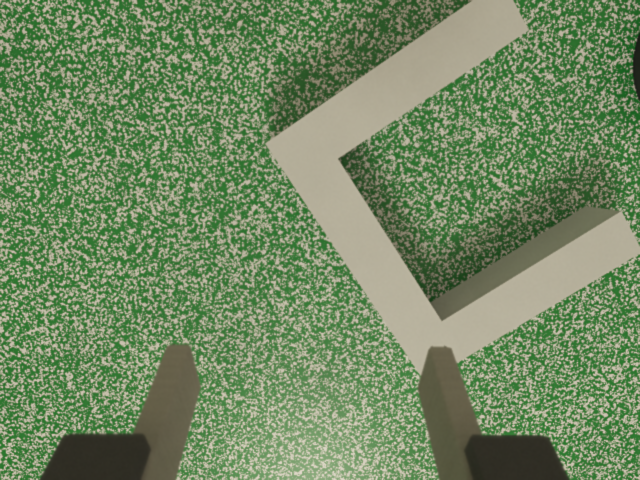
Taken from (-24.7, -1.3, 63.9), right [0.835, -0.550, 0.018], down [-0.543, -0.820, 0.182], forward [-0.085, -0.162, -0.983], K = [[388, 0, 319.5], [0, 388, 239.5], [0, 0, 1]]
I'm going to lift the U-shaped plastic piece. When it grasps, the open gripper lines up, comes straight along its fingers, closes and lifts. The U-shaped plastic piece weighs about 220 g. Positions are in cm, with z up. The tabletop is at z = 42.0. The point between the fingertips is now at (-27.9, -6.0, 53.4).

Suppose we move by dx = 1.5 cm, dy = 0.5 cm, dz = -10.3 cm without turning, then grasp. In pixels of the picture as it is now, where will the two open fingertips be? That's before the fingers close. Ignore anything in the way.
(270, 248) and (388, 250)

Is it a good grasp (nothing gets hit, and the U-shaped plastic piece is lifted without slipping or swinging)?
No.

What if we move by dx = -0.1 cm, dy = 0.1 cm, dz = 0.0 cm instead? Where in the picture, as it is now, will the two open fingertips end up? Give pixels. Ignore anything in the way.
(191, 362) and (415, 363)

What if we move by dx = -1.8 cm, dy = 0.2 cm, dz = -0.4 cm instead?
(150, 382) and (364, 383)

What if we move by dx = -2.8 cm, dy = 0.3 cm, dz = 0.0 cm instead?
(113, 403) and (334, 404)

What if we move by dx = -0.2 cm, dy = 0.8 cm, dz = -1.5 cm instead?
(191, 325) and (390, 327)

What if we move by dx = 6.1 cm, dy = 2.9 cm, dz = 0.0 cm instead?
(320, 159) and (563, 164)

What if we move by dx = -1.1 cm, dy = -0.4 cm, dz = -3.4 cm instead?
(206, 342) and (376, 344)

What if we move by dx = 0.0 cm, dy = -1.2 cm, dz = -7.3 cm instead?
(257, 307) and (392, 308)

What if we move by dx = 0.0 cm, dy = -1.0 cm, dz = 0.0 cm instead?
(219, 389) and (440, 390)
